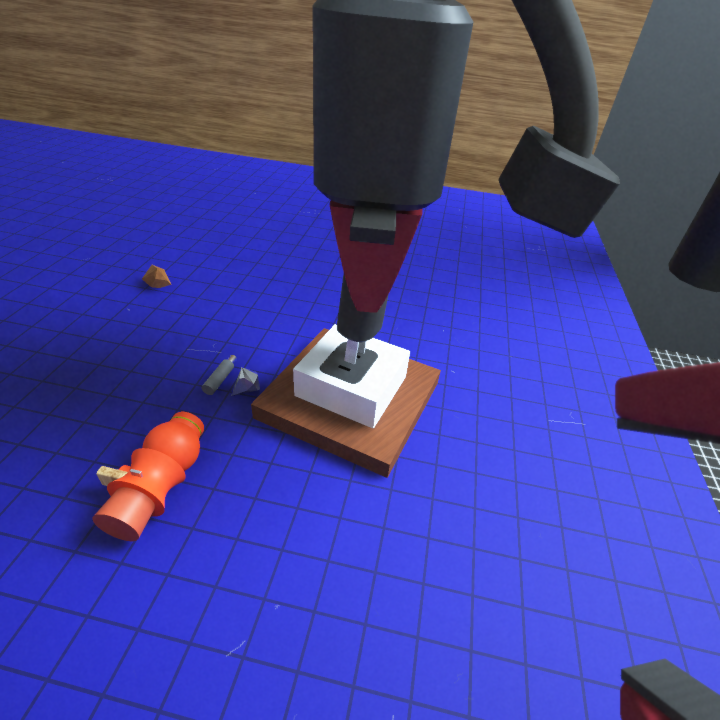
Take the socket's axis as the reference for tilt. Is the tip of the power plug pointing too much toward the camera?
Yes
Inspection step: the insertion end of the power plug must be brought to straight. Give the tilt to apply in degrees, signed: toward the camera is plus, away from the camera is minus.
-6.3°
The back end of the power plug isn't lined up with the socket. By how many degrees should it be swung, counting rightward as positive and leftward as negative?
-4.4°
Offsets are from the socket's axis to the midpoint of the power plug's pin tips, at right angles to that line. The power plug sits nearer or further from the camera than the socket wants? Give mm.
Further, 1.6 mm.
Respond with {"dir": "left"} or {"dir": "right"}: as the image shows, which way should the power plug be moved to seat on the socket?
{"dir": "left"}
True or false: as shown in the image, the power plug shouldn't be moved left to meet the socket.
False
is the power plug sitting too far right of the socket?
yes
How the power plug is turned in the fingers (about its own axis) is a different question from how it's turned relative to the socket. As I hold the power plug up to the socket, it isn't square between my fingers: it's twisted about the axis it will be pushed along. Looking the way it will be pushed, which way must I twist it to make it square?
Counterclockwise
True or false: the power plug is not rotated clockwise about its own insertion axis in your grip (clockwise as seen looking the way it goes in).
False
